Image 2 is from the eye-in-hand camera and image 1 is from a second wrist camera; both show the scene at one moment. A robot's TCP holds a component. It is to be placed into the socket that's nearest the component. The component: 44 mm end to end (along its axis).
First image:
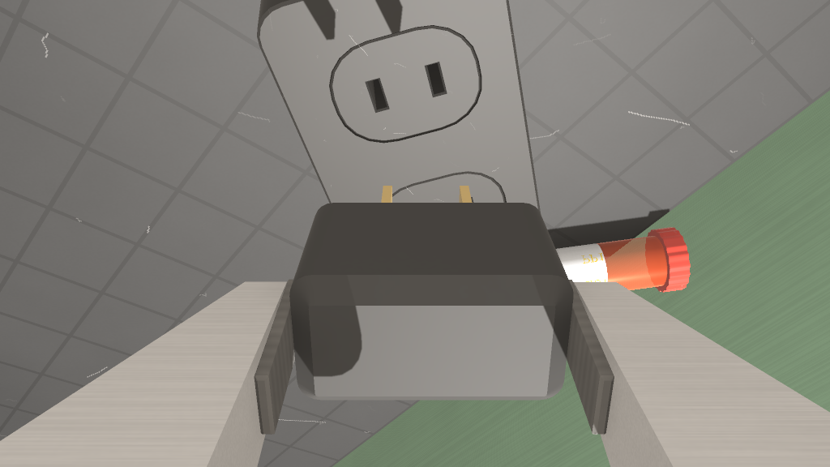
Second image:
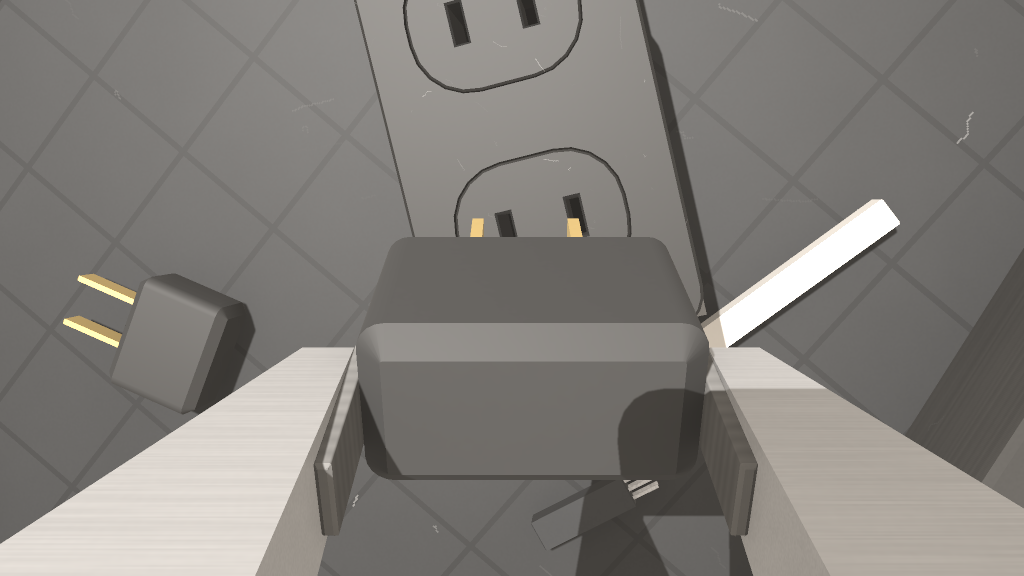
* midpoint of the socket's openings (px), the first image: x=406, y=87
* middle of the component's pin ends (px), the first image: x=425, y=202
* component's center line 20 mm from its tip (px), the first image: x=427, y=255
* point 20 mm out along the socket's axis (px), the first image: x=417, y=144
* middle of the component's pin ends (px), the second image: x=525, y=239
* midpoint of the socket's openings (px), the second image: x=541, y=224
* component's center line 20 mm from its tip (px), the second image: x=527, y=303
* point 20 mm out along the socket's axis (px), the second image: x=532, y=227
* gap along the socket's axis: 38 mm
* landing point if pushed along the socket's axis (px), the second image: x=544, y=230
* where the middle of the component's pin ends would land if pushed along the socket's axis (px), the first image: x=404, y=83
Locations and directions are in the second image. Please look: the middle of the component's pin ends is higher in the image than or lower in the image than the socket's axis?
lower
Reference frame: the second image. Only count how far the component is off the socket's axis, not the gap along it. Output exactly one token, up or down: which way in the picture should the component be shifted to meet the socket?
up
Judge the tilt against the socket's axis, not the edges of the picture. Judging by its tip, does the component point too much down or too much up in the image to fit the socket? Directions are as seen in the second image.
up
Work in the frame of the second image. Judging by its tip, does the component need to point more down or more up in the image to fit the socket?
down
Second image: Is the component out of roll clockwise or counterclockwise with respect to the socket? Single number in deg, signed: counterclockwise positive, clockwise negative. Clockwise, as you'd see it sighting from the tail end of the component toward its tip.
-15
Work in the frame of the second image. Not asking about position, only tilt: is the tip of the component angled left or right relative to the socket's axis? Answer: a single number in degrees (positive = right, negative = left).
-6
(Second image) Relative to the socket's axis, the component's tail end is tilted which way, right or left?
right
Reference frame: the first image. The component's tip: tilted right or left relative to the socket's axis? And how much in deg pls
3 degrees right
